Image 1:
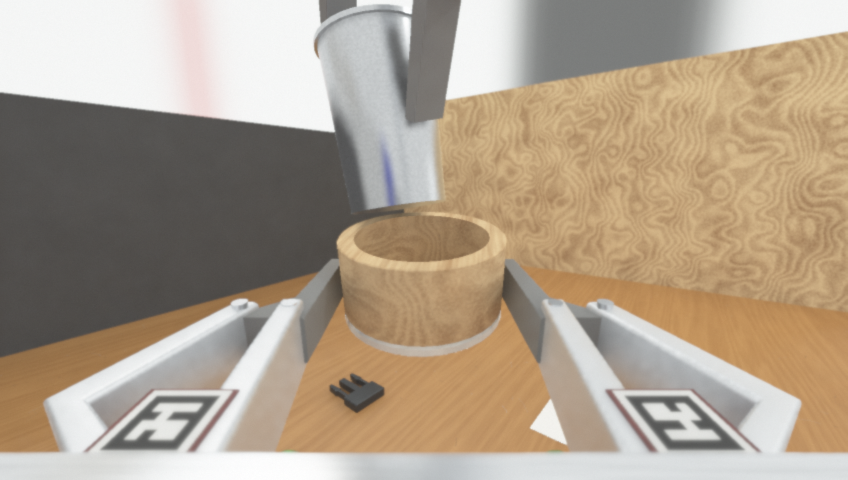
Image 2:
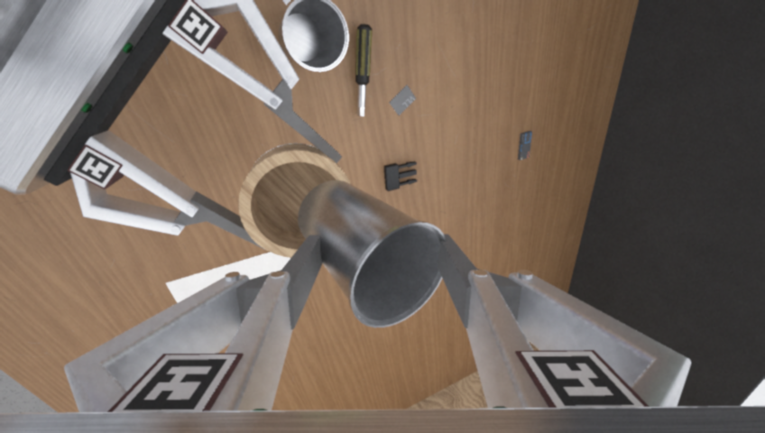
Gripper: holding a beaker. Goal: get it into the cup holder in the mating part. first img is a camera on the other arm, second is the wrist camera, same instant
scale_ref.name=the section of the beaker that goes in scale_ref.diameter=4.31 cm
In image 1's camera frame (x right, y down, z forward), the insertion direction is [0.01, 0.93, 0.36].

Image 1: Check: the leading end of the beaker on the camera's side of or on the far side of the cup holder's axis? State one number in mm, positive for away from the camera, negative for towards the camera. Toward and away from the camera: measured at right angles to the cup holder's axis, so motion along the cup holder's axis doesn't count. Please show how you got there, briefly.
Image 1: tip at (399, 207), cup holder at (421, 234)
Image 2: tip at (331, 213), cup holder at (300, 207)
Let g be the gap along the axis, d the offset away from image 1's camera, and s the offset to the right in image 1
s ≈ -9.6 mm
In image 1 it looks 12.6 mm out along the axis: 0.94 g + 0.34 d + 0.01 s = 12.6
In image 2 it looks 18.6 mm across the axis (right is positive): 0.78 d - 0.63 s = 18.6
Solving: g = 7.7 mm, d = 16.1 mm
Answer: 16.1

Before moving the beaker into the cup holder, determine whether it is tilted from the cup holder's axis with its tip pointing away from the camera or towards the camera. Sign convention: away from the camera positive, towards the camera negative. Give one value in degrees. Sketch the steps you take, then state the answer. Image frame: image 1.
If it were straight, the beaker would be seen about 75° from end-on
It's seen about 93° from end-on
Its back end leans 93 - 75 = 18° away from the camera, so its tip points towards the camera
Answer: -18

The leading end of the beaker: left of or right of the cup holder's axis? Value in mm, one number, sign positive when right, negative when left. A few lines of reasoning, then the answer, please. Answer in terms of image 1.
Tip at (399, 207), cup holder at (421, 234)
Gap along the axis ≈ 7.7 mm
Pushed straight in, it lands at (399, 223)
Its miss has a component of 21.6 px left
Scale that way ≈ 2.25 px/mm
Offset = 21.6 / 2.25 = 9.6 mm
Answer: -9.6
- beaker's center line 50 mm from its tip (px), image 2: (375, 252)
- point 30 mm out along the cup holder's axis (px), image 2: (301, 225)
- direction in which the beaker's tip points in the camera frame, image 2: [-0.55, -0.40, 0.74]
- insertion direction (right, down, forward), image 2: [-0.26, -0.35, 0.90]
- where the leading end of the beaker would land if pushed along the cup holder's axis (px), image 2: (330, 209)

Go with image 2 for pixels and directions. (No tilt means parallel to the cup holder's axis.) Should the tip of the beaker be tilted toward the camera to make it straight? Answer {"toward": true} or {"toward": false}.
{"toward": false}
